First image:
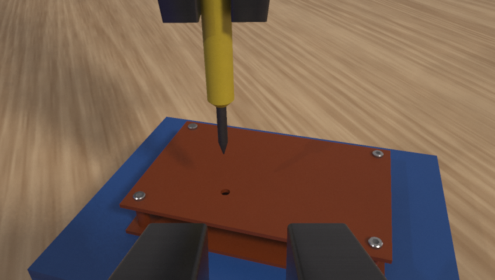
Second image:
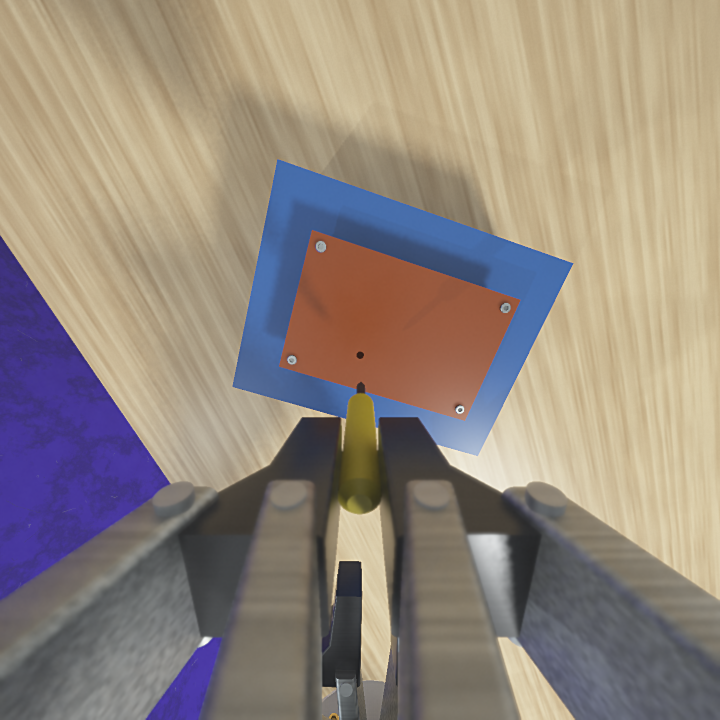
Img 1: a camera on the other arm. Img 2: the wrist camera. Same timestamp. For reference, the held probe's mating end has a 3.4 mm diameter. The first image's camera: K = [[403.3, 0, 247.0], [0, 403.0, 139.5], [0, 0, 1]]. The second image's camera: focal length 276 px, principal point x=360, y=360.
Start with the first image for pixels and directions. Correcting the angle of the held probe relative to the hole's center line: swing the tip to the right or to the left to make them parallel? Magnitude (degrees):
0°
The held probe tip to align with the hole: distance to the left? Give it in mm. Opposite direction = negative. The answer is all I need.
0.1
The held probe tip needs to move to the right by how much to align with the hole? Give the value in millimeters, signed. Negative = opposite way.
-0.1
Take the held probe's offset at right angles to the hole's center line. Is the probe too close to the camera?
Yes.
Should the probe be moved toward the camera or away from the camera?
away from the camera
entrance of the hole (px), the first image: x=225, y=192
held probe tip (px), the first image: x=223, y=153
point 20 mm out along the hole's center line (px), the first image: x=223, y=149
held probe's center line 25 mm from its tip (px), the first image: x=220, y=89
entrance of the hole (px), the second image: x=360, y=355
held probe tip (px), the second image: x=360, y=382
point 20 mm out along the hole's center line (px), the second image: x=360, y=367
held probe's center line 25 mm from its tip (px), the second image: x=360, y=409
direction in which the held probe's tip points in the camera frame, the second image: [0.01, -0.28, 0.96]
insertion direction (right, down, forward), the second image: [0.00, -0.27, 0.96]
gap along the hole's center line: 22.2 mm
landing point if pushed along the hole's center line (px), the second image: x=360, y=366
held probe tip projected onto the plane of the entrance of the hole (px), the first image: x=225, y=201
